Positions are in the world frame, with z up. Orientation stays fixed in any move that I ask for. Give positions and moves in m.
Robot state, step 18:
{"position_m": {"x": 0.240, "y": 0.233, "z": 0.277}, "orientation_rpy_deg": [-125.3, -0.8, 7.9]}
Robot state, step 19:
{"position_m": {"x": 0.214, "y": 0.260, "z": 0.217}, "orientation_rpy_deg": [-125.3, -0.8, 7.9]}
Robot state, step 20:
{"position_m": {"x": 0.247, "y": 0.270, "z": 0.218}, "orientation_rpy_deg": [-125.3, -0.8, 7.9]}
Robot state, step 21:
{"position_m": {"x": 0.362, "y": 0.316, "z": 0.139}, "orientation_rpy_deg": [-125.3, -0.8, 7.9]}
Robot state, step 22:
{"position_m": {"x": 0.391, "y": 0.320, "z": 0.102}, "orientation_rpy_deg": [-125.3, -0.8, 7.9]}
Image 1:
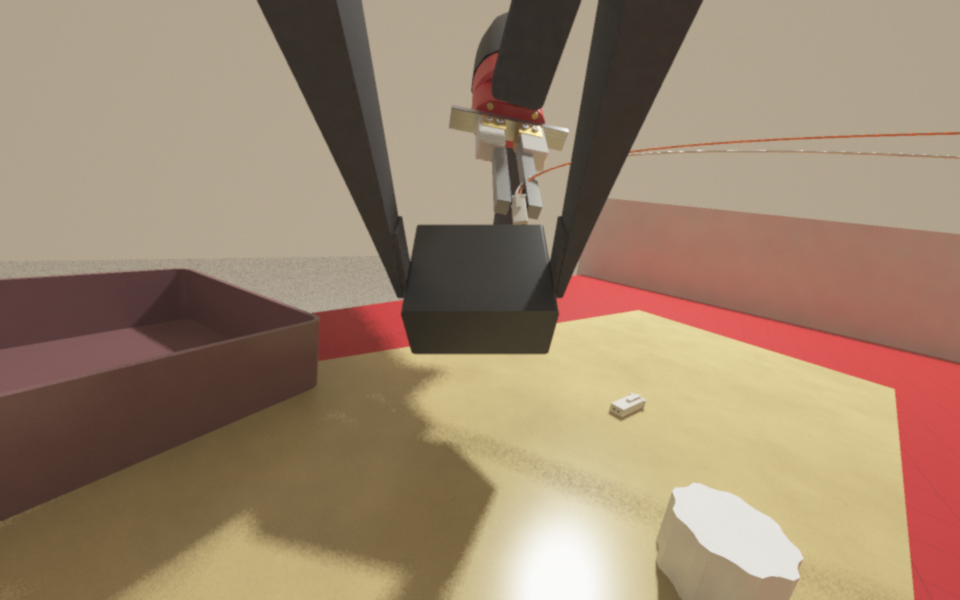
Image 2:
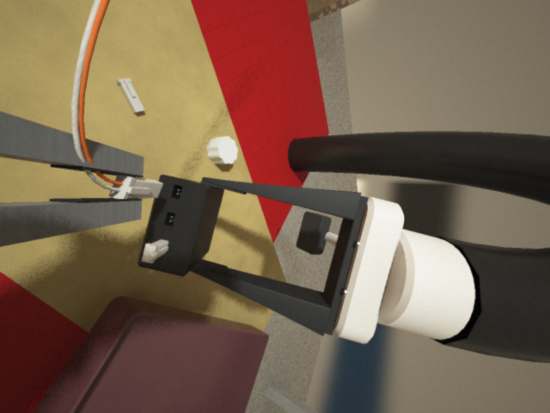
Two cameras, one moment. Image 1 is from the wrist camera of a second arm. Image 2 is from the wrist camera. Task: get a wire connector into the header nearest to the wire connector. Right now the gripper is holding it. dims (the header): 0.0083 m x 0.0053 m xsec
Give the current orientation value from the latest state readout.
[-125.3, -0.8, 7.9]
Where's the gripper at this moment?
{"x": 0.391, "y": 0.320, "z": 0.102}
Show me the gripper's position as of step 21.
{"x": 0.362, "y": 0.316, "z": 0.139}
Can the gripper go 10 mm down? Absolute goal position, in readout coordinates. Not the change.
{"x": 0.391, "y": 0.320, "z": 0.092}
